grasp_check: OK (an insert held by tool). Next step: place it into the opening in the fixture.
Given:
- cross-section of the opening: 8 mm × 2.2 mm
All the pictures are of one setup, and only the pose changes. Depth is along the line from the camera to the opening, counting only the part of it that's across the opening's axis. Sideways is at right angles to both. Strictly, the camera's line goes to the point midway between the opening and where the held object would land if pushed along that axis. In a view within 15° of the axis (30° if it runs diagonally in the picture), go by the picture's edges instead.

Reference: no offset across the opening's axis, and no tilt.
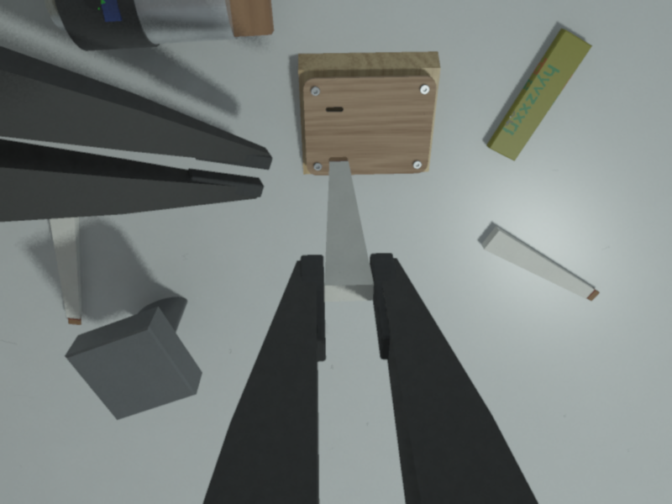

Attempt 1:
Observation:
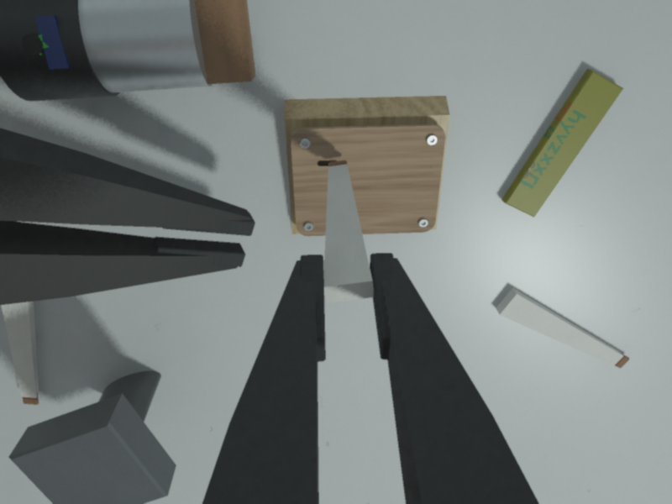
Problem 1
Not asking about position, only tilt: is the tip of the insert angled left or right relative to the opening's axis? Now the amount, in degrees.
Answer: Right, 1°

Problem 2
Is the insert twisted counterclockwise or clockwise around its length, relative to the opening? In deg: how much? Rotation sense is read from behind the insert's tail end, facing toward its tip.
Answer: Counterclockwise, 7°

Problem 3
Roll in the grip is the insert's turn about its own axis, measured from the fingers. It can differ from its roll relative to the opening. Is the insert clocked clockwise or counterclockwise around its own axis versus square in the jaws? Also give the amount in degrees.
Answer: Counterclockwise, 7°

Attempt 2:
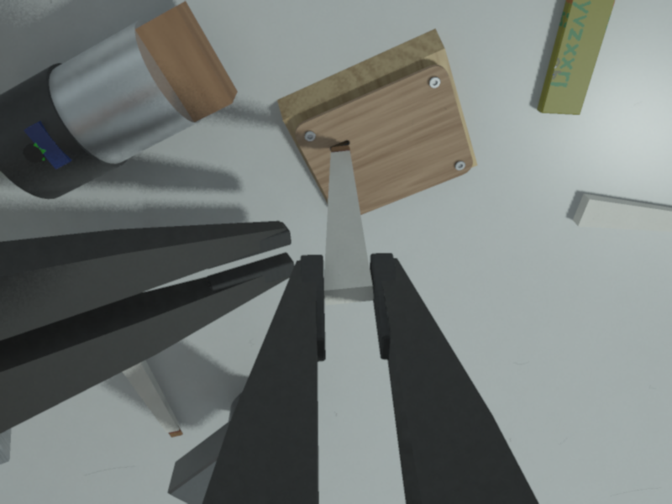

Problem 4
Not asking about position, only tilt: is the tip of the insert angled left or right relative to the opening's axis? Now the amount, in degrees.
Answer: Right, 4°

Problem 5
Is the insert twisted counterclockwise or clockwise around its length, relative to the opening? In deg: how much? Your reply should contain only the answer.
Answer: Clockwise, 16°

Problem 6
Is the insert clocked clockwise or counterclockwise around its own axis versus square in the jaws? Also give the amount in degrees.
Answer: Counterclockwise, 6°

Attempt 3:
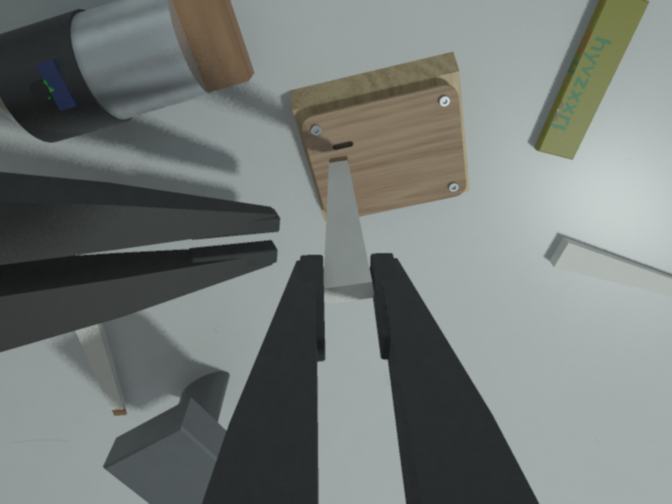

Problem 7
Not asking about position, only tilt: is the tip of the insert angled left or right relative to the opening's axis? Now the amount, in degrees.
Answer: 0°

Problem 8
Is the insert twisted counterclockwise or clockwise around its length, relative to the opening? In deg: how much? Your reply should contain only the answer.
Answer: Clockwise, 4°

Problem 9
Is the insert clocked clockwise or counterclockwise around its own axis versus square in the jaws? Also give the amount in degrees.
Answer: Counterclockwise, 8°

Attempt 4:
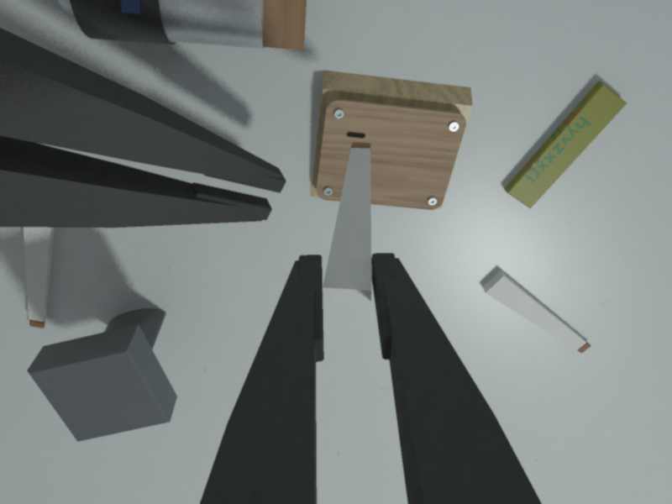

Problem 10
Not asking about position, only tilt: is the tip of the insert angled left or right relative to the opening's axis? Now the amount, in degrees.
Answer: Right, 7°

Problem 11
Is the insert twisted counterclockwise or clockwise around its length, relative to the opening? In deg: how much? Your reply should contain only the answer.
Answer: Counterclockwise, 8°

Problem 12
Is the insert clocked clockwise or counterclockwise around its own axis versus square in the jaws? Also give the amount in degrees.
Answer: 0°

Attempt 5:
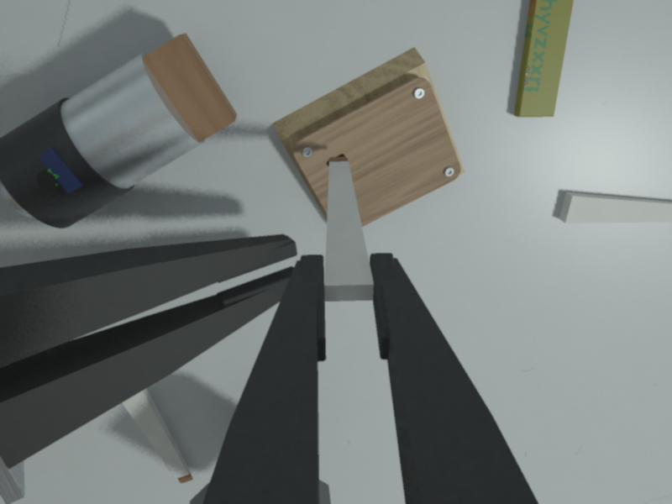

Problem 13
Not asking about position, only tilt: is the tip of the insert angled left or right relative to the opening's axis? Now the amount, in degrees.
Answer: Right, 9°

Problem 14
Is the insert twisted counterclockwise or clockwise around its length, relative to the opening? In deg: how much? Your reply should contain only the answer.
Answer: Clockwise, 25°

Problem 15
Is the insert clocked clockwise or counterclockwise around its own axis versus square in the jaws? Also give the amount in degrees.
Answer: 0°

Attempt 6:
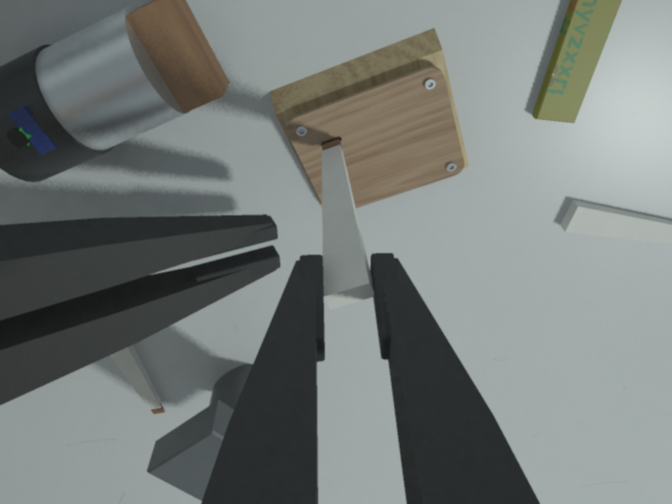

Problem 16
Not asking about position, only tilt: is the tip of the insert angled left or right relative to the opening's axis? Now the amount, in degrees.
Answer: 0°

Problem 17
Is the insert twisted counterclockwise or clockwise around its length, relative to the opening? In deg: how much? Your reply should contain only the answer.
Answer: 0°

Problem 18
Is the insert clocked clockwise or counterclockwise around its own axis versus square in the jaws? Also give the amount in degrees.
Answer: Counterclockwise, 20°

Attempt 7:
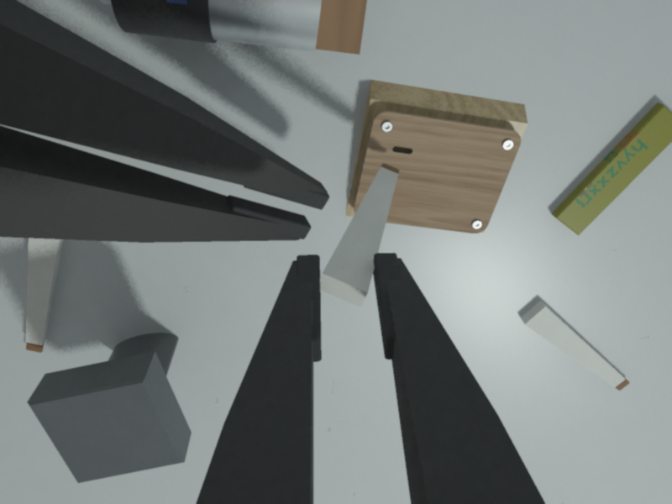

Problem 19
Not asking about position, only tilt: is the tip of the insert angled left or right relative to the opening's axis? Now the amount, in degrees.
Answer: Right, 16°

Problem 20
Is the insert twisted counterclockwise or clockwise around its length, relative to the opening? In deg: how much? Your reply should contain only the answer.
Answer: Clockwise, 8°

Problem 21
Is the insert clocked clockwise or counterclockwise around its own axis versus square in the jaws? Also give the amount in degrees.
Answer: Clockwise, 18°
